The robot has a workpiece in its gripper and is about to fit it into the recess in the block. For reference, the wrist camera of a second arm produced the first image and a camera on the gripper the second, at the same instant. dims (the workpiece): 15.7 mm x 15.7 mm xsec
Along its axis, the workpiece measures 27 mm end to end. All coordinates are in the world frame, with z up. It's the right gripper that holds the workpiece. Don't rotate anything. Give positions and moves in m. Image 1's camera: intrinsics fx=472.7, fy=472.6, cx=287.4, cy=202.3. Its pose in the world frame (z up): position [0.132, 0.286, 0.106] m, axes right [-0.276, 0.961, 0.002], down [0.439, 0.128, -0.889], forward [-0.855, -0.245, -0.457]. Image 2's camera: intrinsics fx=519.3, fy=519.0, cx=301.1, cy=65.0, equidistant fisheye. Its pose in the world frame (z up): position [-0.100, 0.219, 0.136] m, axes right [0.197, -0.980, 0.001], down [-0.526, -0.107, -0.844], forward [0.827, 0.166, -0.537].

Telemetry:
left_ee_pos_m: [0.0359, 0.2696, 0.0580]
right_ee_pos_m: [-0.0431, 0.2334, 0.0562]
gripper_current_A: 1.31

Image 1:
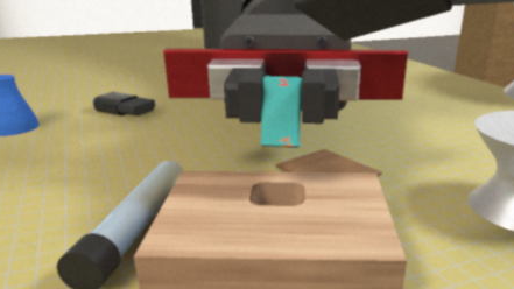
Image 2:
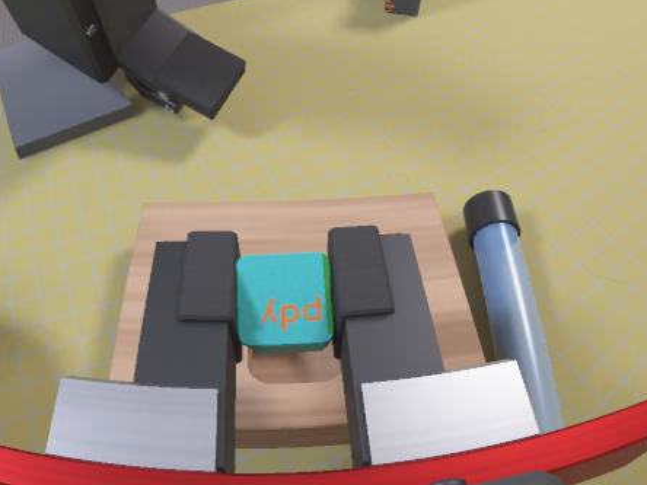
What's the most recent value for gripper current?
1.31 A
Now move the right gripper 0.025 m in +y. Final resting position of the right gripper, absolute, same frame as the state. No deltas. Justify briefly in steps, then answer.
Now at [-0.0431, 0.2334, 0.0562]
Move by [0.0000, 0.0250, 0.0000]
x: -0.0431 + 0.0000 = -0.0431
y: 0.2334 + 0.0250 = 0.2584
z: 0.0562 + 0.0000 = 0.0562
Answer: [-0.0431, 0.2584, 0.0562]
